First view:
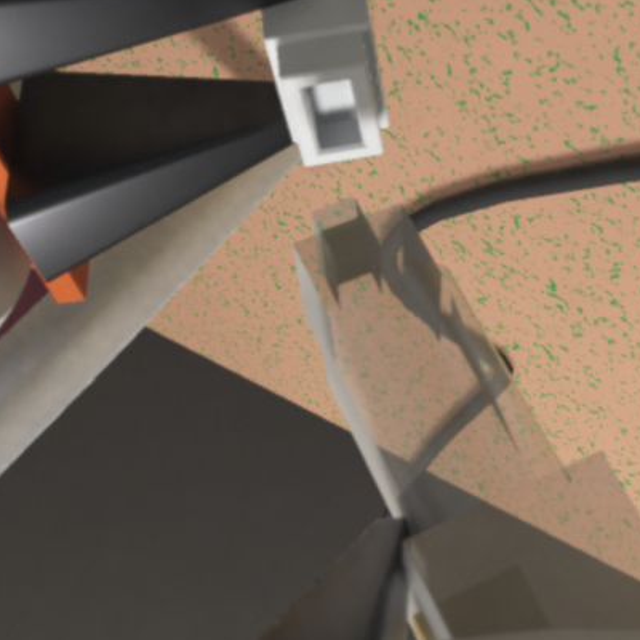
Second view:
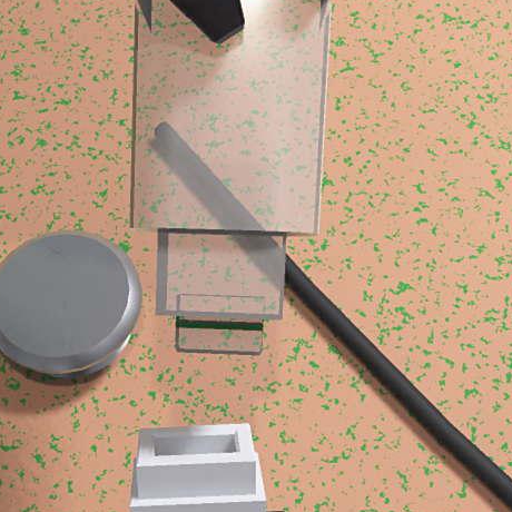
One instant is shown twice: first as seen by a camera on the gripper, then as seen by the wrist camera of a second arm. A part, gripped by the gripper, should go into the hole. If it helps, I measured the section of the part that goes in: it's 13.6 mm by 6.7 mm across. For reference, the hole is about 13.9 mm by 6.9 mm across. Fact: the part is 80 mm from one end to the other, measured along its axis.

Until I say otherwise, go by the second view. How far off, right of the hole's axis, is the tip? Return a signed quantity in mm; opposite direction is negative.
5
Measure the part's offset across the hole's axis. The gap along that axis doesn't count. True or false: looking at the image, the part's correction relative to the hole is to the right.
False
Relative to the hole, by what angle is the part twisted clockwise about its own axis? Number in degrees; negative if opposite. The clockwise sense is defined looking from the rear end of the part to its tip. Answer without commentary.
5
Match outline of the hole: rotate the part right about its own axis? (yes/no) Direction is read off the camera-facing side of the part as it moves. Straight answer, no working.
Yes
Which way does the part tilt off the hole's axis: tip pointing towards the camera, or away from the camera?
Towards
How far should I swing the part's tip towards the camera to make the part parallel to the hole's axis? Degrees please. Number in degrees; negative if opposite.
-17
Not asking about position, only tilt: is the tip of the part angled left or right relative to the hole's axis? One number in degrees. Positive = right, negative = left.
-4
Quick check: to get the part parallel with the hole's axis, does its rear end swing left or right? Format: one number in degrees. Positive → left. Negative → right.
4
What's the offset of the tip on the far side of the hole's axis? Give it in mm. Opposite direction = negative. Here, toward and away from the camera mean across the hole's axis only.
-2
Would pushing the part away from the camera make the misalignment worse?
No
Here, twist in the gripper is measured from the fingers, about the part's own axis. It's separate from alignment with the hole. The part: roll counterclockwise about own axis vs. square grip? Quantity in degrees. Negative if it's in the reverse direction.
-7
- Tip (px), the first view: (334, 230)
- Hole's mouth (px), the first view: (334, 118)
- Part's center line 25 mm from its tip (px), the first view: (406, 366)
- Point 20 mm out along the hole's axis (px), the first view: (347, 220)
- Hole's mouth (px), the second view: (194, 442)
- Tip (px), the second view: (219, 351)
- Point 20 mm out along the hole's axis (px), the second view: (190, 334)
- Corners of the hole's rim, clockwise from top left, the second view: (155, 434), (233, 431), (236, 450), (154, 454)
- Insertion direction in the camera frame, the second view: [0.05, 0.90, 0.42]
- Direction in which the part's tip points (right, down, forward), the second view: [-0.03, 0.99, 0.14]
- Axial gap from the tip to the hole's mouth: 18 mm
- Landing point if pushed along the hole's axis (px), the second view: (221, 448)
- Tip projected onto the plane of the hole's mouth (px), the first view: (324, 141)
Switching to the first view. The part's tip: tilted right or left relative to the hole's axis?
Left
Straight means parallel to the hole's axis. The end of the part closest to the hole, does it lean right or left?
It leans left.
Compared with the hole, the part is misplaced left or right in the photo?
Left
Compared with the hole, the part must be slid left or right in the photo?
Right
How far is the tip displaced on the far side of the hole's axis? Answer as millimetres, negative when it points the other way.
5
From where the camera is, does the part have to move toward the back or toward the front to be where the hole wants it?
front
